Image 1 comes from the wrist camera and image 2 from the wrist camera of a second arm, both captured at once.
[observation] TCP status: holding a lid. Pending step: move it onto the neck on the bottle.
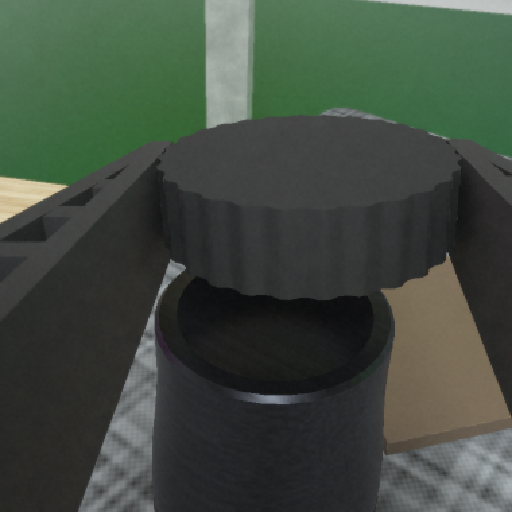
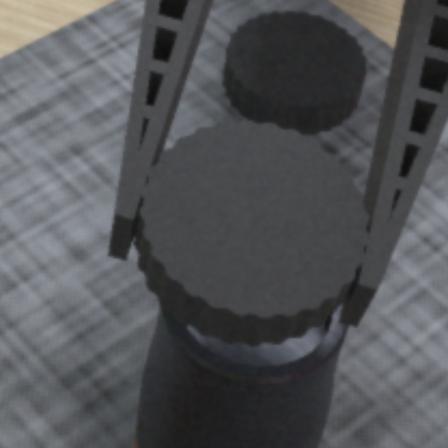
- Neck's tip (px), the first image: [276, 308]
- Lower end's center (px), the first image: [309, 225]
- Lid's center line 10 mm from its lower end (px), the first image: [309, 170]
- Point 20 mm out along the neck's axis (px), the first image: [281, 213]
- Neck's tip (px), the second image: [255, 300]
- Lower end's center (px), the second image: [244, 246]
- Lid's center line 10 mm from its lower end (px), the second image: [253, 222]
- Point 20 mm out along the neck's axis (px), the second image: [268, 245]
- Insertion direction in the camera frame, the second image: [-0.06, 0.60, 0.80]
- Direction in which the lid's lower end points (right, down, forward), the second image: [-0.10, 0.48, 0.87]
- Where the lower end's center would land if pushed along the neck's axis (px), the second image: [235, 295]
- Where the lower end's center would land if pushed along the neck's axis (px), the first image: [302, 309]

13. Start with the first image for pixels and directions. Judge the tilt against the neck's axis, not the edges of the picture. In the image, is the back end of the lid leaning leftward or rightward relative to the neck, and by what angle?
Leftward, 4°

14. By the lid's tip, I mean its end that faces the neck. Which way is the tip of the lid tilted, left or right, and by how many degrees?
Right, 4 degrees

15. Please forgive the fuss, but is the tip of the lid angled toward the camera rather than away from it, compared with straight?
Yes

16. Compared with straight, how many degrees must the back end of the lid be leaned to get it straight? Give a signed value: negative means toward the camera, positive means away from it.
-7°

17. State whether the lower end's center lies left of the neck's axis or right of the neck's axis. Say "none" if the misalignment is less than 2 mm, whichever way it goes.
Right
